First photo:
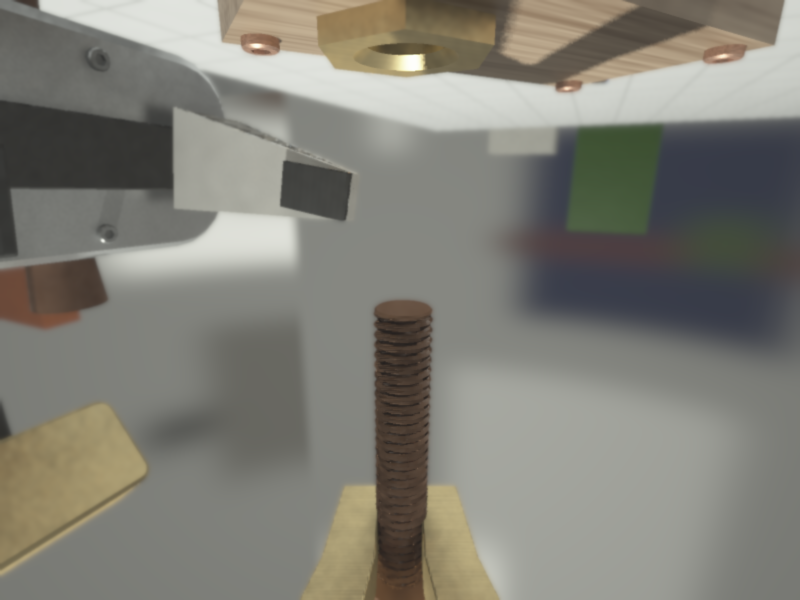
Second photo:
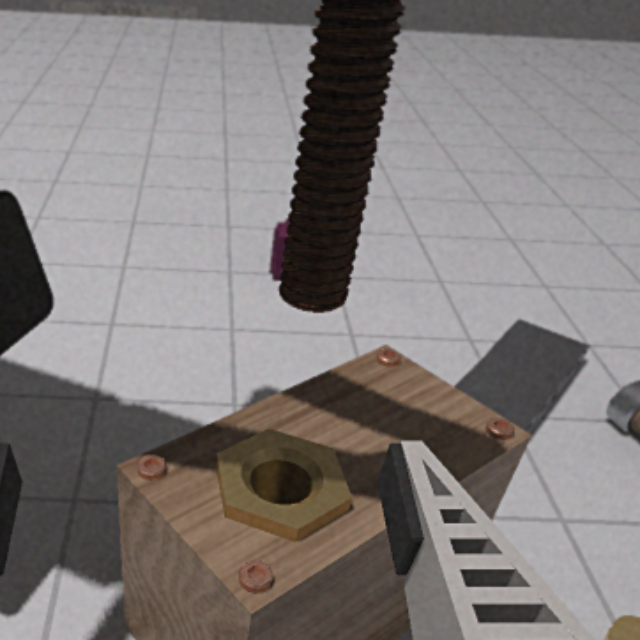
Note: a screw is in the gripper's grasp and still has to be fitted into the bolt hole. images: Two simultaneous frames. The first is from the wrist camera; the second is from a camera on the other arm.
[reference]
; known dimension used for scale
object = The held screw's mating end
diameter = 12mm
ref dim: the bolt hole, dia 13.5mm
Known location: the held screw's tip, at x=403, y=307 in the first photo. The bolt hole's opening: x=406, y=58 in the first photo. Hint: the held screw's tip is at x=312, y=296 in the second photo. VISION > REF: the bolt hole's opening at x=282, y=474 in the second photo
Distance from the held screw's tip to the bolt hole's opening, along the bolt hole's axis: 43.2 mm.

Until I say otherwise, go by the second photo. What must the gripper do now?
It's lined up and straight, so slide it straight in.
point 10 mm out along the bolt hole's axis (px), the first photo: x=405, y=123
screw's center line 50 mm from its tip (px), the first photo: x=401, y=516
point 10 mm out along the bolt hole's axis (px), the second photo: x=288, y=439
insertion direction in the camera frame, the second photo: [-0.04, 0.76, 0.65]
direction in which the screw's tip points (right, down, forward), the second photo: [-0.04, 0.76, 0.65]
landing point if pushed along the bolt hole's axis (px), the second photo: x=282, y=476
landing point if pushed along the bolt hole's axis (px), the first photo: x=404, y=58

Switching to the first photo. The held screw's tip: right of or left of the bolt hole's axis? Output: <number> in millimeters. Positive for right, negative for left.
0
